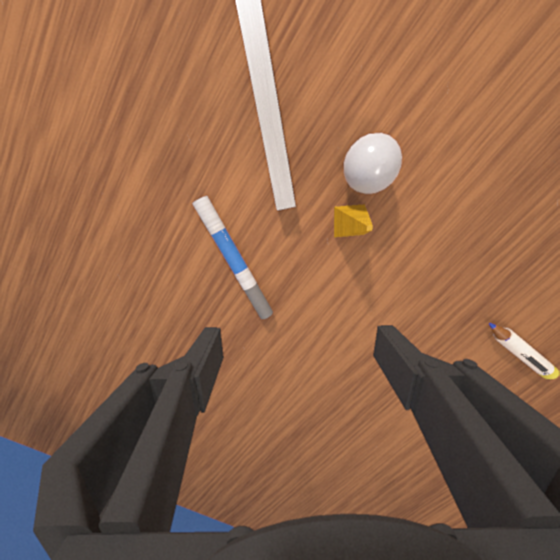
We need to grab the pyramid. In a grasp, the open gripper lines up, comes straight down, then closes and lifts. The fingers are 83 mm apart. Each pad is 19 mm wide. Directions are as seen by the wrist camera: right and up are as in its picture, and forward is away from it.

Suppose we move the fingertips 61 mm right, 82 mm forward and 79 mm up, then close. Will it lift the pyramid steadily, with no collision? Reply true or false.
true

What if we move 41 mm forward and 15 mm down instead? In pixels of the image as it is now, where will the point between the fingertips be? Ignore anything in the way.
[294, 347]

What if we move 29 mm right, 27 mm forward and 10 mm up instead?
[338, 315]

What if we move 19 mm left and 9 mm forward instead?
[264, 337]

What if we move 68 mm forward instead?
[292, 320]

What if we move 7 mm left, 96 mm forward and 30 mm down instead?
[283, 346]

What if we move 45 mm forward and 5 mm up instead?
[293, 318]

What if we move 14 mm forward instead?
[296, 335]
